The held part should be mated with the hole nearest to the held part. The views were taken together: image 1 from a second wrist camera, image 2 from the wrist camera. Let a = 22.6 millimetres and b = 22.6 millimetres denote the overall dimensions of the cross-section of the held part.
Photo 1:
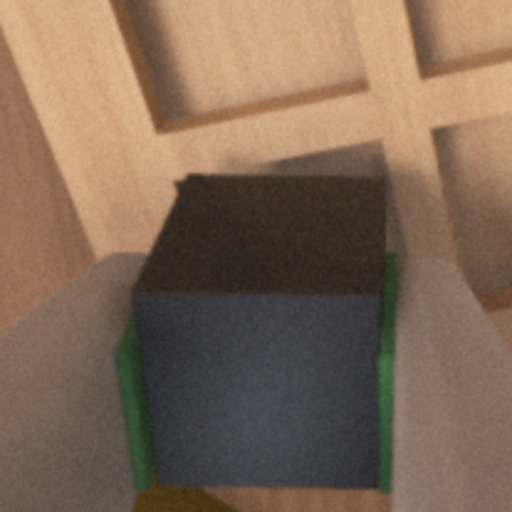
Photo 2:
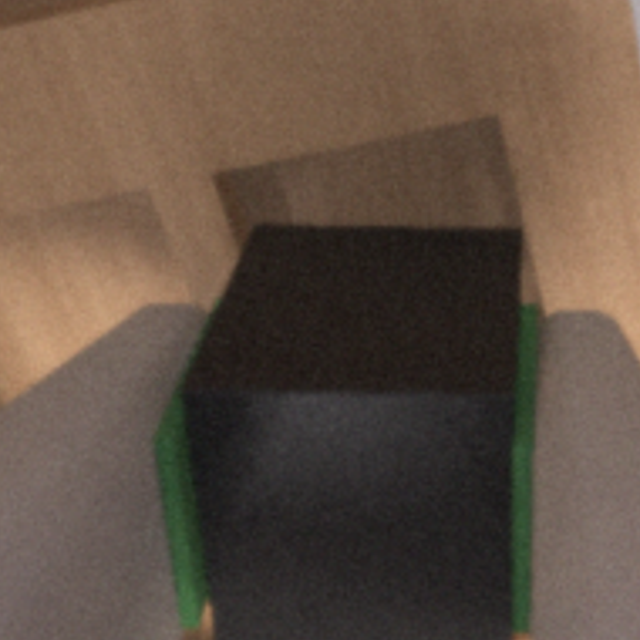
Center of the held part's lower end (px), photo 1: (290, 263)
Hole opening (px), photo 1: (303, 255)
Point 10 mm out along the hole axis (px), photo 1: (296, 293)
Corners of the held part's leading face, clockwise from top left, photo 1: (187, 172), (386, 176), (385, 346), (204, 343)
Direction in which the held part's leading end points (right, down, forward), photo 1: [0.01, -0.53, 0.85]
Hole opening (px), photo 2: (392, 277)
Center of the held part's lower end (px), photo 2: (393, 344)
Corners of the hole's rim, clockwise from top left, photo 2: (210, 174), (498, 114), (559, 373), (299, 421)
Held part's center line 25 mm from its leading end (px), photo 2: (361, 505)
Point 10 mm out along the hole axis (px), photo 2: (381, 327)
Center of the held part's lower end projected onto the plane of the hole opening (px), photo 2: (401, 304)
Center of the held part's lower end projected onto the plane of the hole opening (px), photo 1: (296, 235)
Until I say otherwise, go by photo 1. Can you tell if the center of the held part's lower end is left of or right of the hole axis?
Left
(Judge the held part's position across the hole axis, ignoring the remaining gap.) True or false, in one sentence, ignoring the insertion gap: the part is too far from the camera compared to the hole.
False, it is not too far from the camera.
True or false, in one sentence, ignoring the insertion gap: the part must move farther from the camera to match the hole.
True, it must move farther from the camera.
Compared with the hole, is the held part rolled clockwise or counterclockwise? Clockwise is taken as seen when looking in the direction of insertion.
Clockwise
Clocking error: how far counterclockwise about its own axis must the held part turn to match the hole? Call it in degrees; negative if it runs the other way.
13
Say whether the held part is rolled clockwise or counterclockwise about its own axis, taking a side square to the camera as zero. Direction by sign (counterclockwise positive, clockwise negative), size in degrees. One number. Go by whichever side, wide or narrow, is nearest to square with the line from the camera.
13
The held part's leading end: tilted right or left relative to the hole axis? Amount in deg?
0°
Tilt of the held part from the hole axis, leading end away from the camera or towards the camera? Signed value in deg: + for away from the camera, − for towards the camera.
0
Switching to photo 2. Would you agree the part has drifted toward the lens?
No
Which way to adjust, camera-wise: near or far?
Near.
